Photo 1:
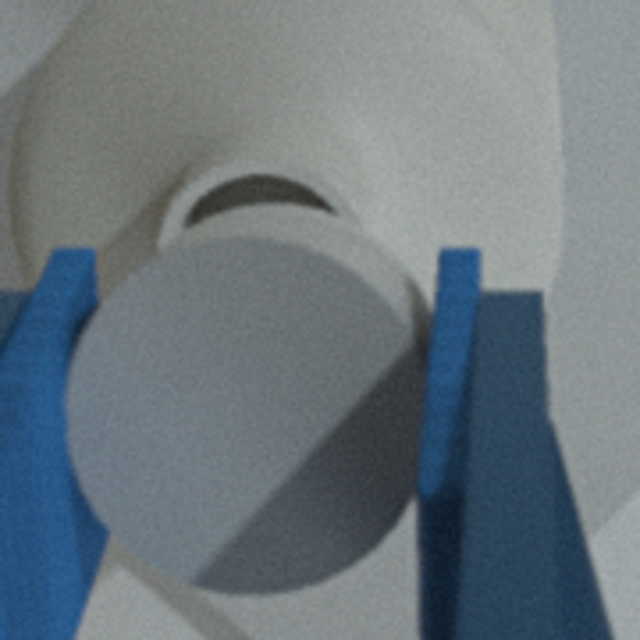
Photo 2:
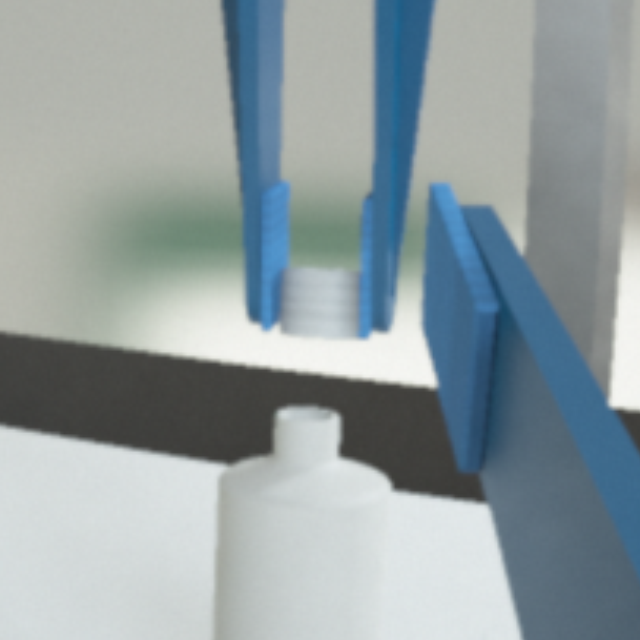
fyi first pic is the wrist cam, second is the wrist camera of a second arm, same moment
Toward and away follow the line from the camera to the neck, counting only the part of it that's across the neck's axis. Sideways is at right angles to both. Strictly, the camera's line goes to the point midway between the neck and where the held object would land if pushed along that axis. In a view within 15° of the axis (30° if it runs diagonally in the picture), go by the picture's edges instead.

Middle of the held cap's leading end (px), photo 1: (278, 367)
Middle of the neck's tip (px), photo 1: (263, 263)
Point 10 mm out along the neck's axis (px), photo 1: (246, 304)
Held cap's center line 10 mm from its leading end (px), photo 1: (258, 401)
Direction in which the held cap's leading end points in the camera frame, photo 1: [0.01, -0.17, 0.98]
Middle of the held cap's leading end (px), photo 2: (321, 336)
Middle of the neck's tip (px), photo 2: (307, 414)
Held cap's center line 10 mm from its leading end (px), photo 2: (324, 290)
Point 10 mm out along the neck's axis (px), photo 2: (309, 370)
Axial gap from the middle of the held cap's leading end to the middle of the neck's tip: 18.0 mm
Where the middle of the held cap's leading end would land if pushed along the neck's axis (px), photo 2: (318, 417)
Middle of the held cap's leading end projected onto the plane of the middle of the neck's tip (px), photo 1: (306, 287)
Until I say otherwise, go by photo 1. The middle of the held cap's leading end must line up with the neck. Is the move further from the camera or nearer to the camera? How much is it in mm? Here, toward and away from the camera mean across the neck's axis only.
0.5 mm nearer
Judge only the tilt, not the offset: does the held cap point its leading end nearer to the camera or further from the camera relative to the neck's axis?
Further
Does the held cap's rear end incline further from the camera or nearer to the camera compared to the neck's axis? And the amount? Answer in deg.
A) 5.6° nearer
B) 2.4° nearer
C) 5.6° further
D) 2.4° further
A
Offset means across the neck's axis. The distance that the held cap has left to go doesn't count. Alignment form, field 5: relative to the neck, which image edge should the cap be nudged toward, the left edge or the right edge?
Left edge
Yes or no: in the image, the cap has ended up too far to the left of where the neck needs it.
No
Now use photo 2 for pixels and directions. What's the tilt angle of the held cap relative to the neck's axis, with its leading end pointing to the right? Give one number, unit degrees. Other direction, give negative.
-0.7
